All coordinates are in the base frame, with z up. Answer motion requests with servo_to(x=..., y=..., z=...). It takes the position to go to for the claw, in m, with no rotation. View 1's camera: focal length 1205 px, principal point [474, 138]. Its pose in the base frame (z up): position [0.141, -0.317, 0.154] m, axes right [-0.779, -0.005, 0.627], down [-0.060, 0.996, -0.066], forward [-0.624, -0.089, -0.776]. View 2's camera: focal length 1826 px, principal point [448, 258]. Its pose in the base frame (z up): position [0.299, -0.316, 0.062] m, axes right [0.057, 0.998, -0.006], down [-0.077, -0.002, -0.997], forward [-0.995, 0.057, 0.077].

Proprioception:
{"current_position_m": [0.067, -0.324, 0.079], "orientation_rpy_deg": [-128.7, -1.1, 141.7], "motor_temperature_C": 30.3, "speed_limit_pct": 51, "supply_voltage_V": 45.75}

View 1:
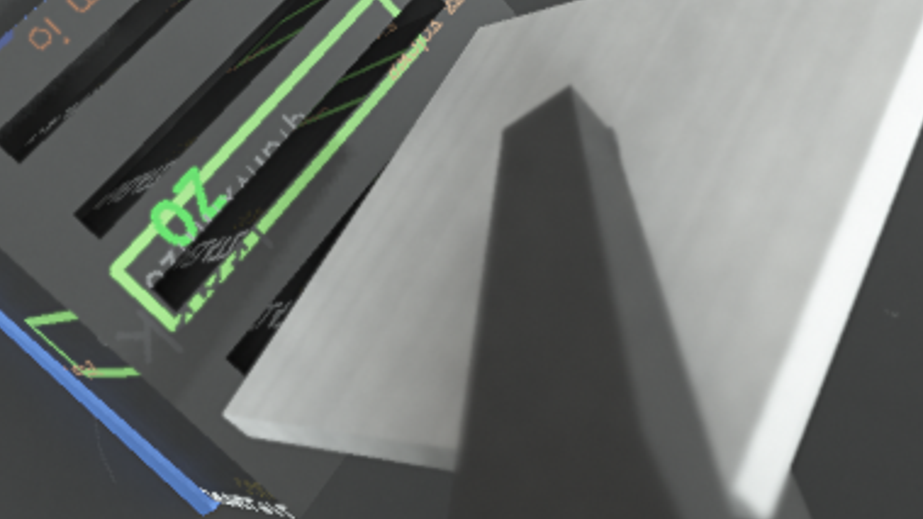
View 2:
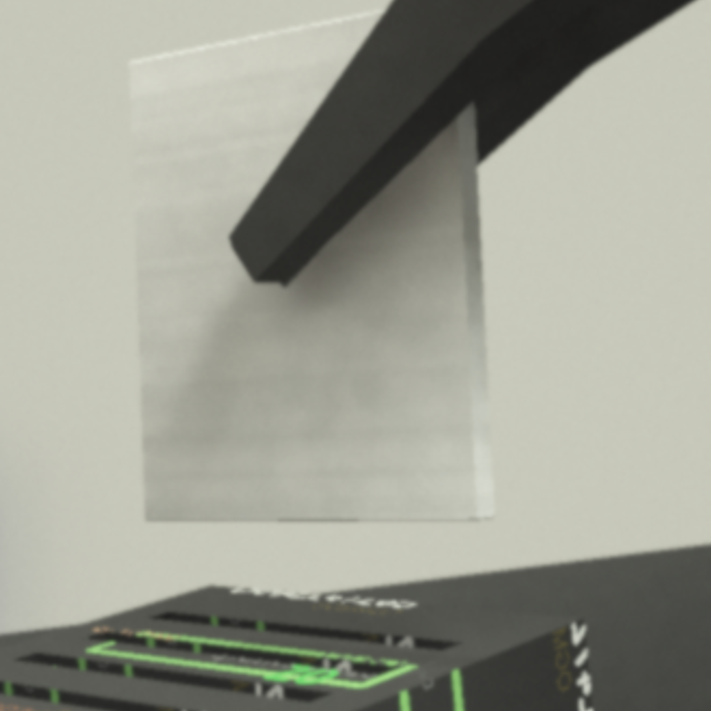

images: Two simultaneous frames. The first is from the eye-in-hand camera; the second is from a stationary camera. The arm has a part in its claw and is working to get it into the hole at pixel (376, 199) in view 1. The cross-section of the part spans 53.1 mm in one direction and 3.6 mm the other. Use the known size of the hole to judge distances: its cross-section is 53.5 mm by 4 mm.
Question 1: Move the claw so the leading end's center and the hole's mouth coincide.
servo_to(x=0.057, y=-0.326, z=0.064)
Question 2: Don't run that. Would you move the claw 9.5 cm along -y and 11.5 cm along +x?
servo_to(x=0.182, y=-0.419, z=0.079)
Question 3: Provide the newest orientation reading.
[-128.7, -1.1, 141.7]
